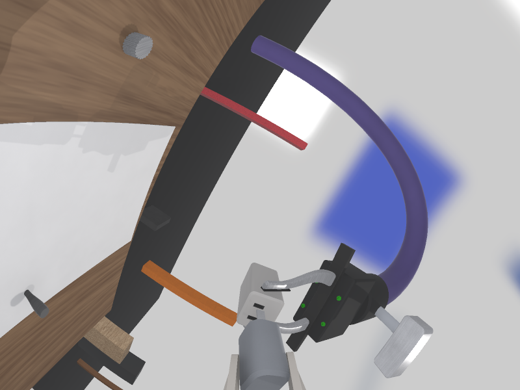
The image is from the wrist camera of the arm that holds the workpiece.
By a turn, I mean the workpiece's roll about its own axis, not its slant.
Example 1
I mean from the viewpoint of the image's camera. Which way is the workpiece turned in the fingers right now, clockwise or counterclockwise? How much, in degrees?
clockwise, 27°
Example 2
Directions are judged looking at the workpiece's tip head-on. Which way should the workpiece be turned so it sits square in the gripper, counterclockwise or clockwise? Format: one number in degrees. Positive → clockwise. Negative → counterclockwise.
27
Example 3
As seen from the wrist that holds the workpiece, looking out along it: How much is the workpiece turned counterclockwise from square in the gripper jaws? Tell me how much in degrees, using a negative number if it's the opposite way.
-27
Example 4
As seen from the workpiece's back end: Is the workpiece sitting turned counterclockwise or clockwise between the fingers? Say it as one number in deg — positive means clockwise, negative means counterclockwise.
27
